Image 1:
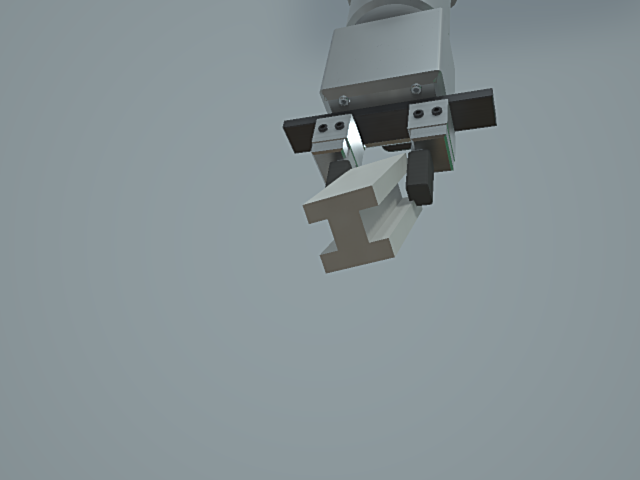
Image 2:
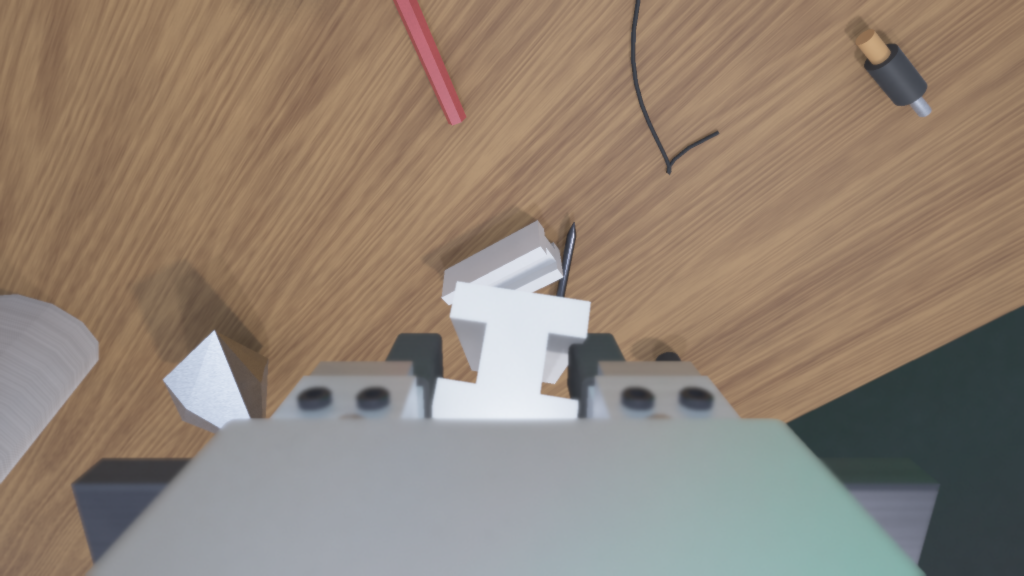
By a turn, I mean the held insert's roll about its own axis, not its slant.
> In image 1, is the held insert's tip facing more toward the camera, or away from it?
Toward
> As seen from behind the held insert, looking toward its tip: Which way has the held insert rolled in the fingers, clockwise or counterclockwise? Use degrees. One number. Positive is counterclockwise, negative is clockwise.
-9
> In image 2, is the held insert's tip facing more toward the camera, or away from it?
Away
